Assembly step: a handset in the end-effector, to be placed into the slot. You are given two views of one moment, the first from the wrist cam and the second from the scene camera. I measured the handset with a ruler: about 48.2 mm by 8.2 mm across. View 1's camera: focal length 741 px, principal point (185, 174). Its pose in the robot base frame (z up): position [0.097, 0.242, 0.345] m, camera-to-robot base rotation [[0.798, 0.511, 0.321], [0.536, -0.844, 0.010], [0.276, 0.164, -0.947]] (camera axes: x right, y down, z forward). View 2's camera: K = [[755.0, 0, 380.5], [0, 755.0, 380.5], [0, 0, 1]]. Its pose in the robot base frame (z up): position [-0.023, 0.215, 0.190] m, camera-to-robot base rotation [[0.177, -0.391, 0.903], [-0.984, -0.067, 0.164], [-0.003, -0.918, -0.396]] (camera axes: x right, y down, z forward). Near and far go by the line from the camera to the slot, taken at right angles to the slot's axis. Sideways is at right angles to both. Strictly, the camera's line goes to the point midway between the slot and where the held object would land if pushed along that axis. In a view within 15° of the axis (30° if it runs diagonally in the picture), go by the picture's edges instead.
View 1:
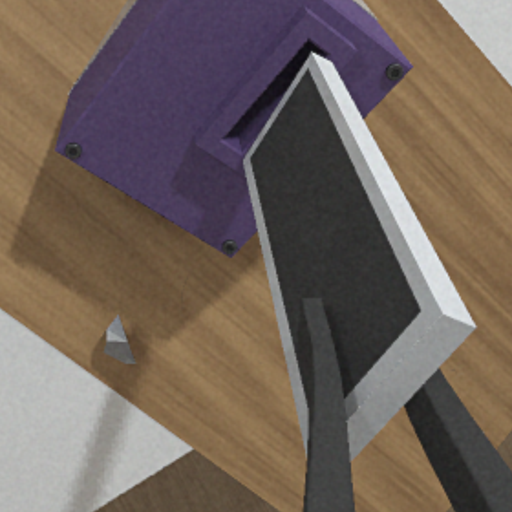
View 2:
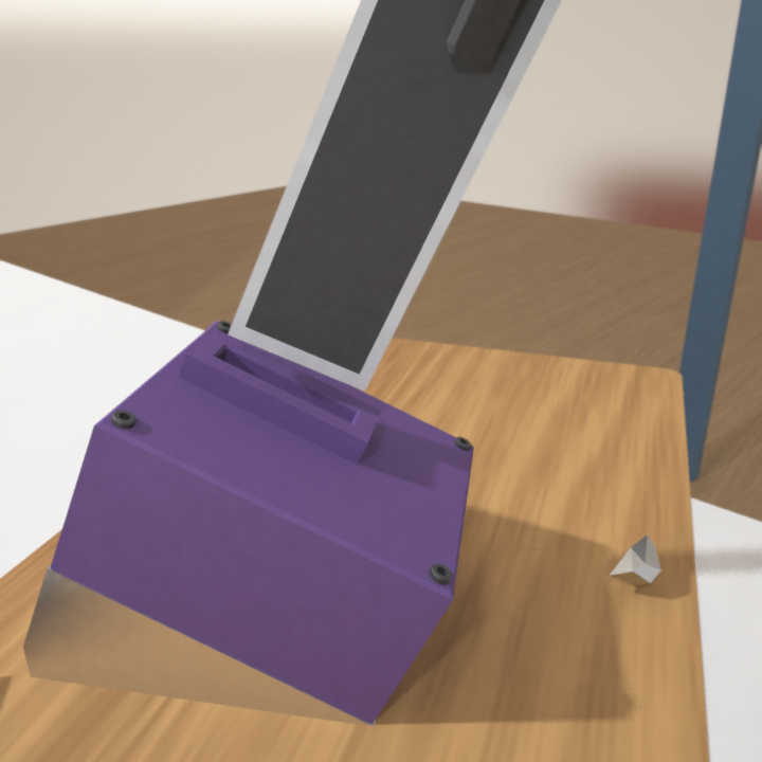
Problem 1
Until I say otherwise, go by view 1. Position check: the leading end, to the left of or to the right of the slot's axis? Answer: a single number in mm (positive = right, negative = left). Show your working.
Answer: Leading end at (285, 112), slot at (274, 99)
Gap along the axis ≈ 8.3 mm
Pushed straight in, it lands at (282, 103)
Its miss has a component of 6.6 px right
Scale that way ≈ 2.73 px/mm
Offset = 6.6 / 2.73 = 2.4 mm
Answer: 2.4
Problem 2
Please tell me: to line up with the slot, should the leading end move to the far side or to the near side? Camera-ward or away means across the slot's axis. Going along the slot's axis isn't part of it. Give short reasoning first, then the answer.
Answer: View 1: leading end at (285, 112), slot at (274, 99)
View 2: leading end at (298, 358), slot at (288, 383)
Let g be the gap along the axis, d the offset away from view 1's camera, and s the offset to the right in view 1
s ≈ 2.4 mm
In view 1 it looks 6.0 mm out along the axis: 0.43 g + 0.9 d - 0.01 s = 6.0
In view 2 it looks 9.0 mm out along the axis: 0.88 g + 0.37 d + 0.3 s = 9.0
Solving: g = 8.3 mm, d = 2.8 mm
Answer: near side
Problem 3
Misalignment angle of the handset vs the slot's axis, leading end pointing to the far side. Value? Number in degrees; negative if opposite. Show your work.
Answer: If it were straight, the handset would be seen about 27° from end-on
It's seen about 28° from end-on
Its back end leans 28 - 27 = 1° to the far side, so its leading end points to the near side
Answer: -1
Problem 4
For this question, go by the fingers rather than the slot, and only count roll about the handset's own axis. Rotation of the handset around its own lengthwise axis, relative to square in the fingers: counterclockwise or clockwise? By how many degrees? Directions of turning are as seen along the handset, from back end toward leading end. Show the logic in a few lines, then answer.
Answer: Across its leading end, its midline runs from (252, 164) to (321, 56)
Square in the fingers, that would run from (280, 170) to (290, 50)
So it's rolled about 27° clockwise
Answer: 27 degrees clockwise
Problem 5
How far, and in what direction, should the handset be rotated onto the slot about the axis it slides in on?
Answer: 10 degrees clockwise
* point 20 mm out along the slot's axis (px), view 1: (281, 122)
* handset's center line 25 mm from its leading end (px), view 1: (297, 146)
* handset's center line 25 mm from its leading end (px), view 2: (327, 293)
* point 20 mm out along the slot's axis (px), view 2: (310, 333)
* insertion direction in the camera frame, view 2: [-0.40, 0.81, 0.43]
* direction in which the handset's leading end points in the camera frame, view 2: [-0.42, 0.81, 0.41]
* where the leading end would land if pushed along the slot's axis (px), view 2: (289, 378)
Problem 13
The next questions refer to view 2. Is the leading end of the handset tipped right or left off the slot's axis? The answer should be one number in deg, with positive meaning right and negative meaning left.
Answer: -1
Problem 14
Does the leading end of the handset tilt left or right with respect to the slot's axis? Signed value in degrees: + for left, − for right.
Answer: 1
